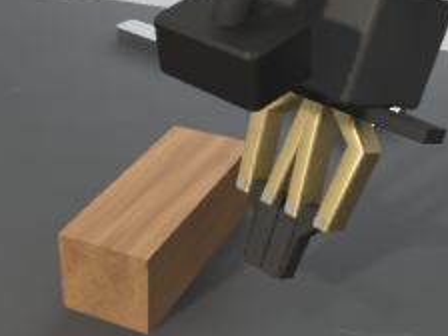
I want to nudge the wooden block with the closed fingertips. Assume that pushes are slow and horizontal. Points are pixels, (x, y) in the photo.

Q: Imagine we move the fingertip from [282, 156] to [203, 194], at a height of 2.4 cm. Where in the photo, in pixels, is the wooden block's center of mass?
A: [162, 221]

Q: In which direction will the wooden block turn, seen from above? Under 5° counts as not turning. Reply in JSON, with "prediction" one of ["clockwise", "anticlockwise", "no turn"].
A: {"prediction": "no turn"}
